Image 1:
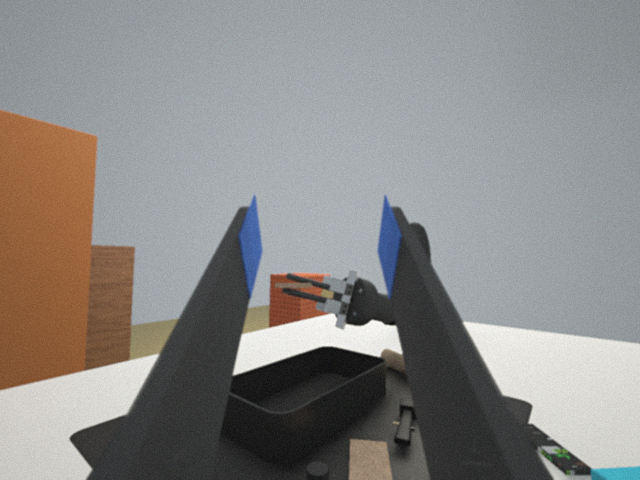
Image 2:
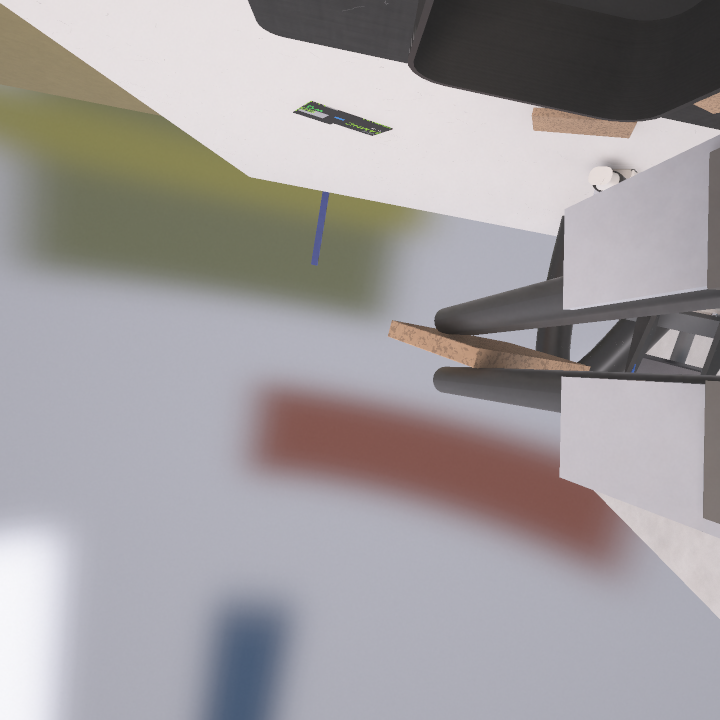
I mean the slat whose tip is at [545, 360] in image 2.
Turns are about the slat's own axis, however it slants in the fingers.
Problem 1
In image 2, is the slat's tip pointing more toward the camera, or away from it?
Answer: Away

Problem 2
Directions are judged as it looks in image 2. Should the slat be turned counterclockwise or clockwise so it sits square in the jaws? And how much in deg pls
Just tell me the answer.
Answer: Counterclockwise, 16°

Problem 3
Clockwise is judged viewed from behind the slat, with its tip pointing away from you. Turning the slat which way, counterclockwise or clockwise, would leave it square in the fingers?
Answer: Counterclockwise
